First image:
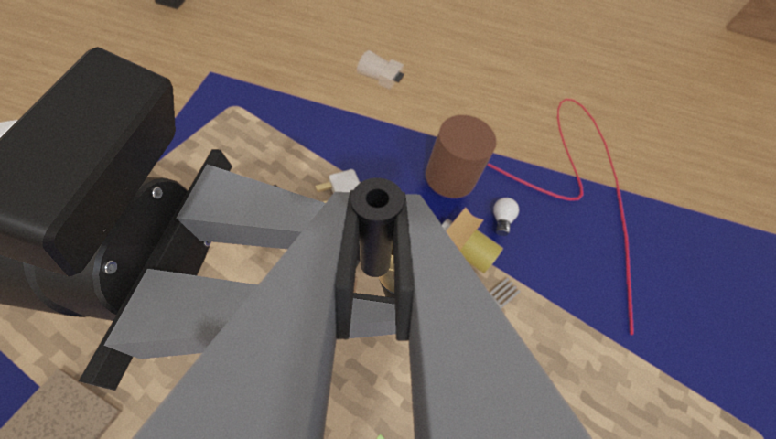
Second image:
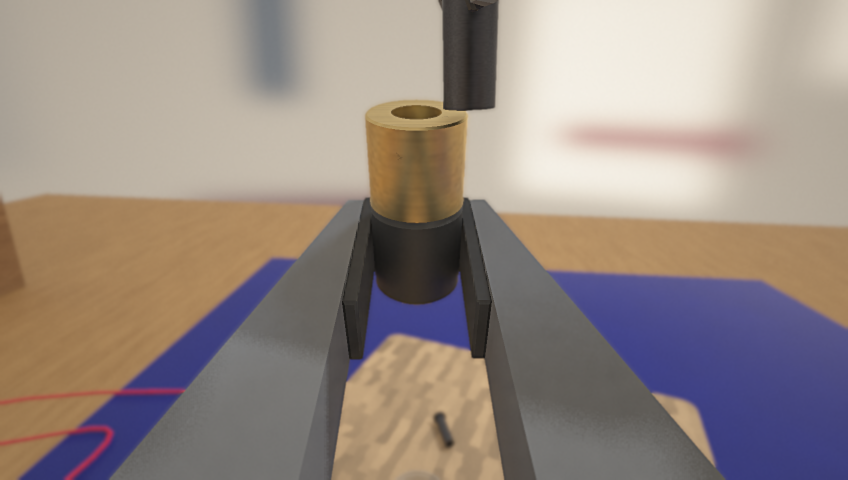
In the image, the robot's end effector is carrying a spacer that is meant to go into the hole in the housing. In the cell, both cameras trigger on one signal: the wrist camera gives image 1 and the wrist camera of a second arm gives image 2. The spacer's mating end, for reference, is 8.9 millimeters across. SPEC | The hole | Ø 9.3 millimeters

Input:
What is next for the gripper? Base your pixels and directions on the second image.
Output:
Swing the spacer's tail end 2.4 degrees right and 9.7 degrees to the near side, pivoting on its tip. Shift the spacer 9.2 mm left and 4.6 mm to the far side. Then guide it straight in.
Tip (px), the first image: (375, 263)
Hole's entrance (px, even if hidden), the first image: (398, 242)
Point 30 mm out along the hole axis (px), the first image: (385, 181)
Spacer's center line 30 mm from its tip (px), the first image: (377, 204)
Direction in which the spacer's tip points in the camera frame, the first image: [-0.04, 0.55, 0.83]
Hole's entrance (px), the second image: (416, 111)
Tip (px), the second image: (469, 108)
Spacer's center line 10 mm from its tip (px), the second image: (469, 43)
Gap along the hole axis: 2.1 mm
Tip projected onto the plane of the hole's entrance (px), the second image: (468, 120)
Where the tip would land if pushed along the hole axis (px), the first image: (376, 266)
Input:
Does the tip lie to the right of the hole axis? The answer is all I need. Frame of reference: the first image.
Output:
No
